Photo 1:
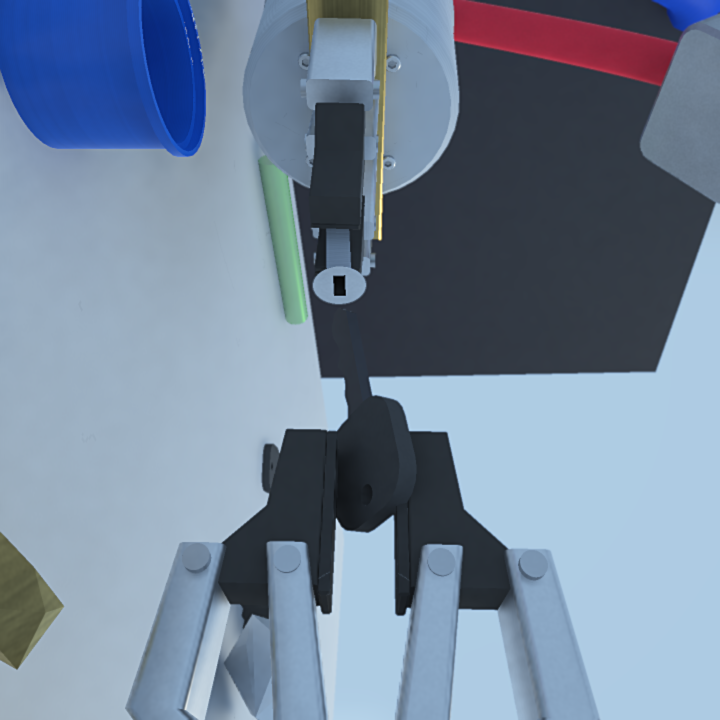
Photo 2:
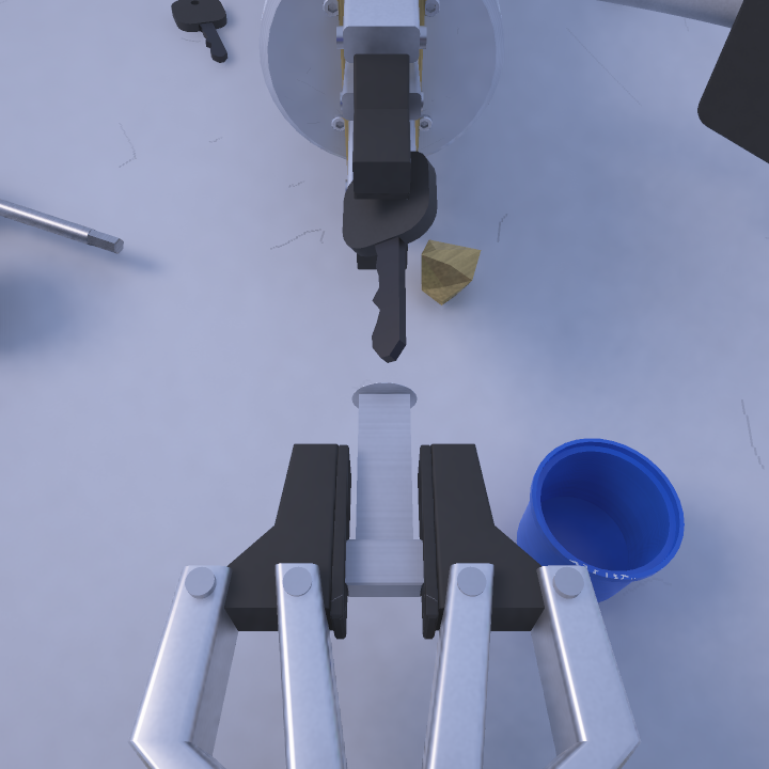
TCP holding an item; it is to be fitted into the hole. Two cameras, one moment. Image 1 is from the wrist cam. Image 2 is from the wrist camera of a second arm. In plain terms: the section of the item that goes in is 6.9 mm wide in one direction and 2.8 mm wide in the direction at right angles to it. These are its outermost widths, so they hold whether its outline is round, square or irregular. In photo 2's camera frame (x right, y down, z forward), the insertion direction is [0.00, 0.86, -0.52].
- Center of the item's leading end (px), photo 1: (341, 312)
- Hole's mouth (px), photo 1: (339, 285)
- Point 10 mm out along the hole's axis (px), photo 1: (340, 316)
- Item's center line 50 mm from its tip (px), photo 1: (377, 510)
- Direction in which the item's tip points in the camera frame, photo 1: [-0.15, -0.78, 0.61]
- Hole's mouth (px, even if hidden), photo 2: (384, 399)
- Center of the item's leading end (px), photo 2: (388, 359)
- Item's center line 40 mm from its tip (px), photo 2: (388, 204)
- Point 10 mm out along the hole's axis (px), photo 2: (384, 357)
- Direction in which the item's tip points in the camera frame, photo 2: [0.00, 0.91, -0.42]
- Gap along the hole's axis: 9.3 mm
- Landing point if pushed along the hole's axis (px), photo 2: (388, 398)
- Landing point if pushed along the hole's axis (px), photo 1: (340, 283)
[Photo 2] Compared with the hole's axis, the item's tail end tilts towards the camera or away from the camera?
Towards
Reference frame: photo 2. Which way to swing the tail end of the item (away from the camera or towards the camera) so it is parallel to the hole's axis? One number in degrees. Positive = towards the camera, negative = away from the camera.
-6
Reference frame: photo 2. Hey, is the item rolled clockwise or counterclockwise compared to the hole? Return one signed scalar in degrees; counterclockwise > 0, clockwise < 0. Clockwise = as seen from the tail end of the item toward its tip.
-31
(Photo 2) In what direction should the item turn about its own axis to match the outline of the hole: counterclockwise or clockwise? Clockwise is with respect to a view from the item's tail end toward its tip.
Counterclockwise
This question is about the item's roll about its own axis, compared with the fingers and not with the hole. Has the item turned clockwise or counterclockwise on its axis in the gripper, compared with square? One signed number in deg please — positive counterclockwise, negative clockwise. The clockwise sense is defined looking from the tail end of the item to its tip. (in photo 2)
-31
